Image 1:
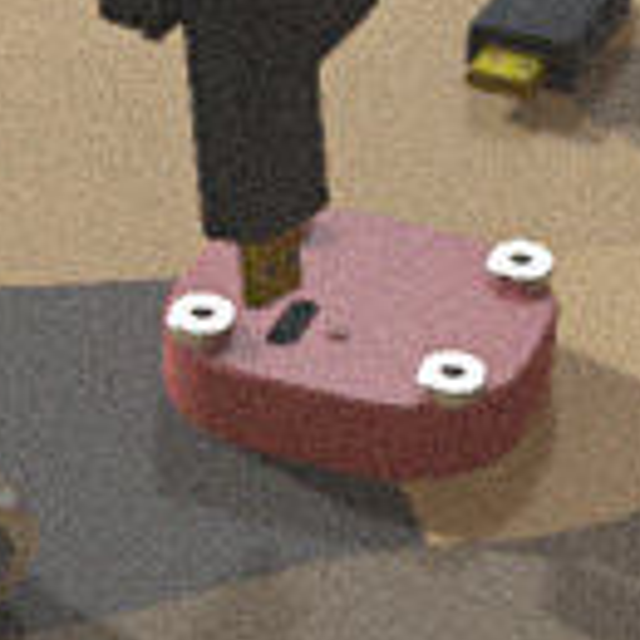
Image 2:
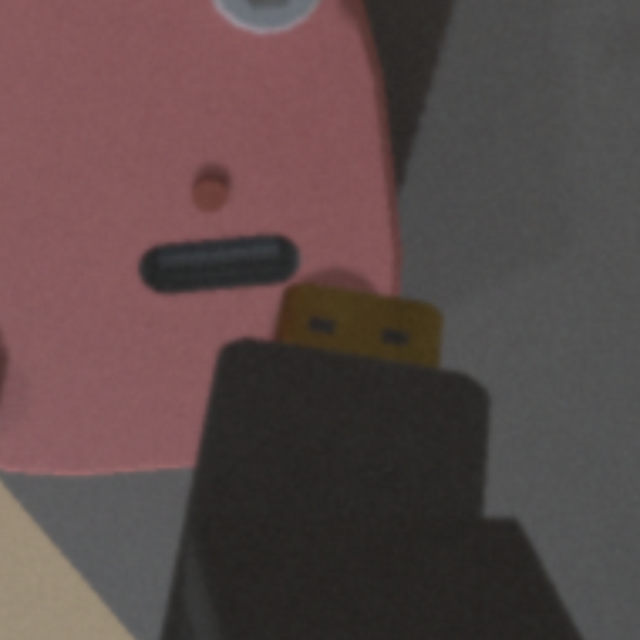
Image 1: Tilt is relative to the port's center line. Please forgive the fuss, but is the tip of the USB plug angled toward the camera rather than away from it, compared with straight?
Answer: Yes
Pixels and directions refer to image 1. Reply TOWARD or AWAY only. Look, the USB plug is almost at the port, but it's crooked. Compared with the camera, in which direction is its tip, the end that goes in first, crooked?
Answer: TOWARD
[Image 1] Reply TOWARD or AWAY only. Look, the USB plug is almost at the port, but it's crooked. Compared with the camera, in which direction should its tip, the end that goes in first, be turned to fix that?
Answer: AWAY
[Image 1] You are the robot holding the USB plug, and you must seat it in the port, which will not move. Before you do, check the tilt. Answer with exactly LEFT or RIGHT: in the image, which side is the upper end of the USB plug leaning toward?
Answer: LEFT
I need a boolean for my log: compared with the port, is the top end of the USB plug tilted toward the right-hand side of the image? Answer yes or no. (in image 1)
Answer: no
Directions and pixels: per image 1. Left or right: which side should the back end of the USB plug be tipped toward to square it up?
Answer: Right
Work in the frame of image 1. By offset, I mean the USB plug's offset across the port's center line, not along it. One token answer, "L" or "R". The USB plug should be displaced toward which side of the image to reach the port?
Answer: R
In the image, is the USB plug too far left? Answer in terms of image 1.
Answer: Yes
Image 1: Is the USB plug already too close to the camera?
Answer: Yes
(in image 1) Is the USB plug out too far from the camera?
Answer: No
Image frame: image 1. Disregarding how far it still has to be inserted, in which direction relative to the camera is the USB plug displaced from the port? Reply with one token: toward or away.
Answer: toward
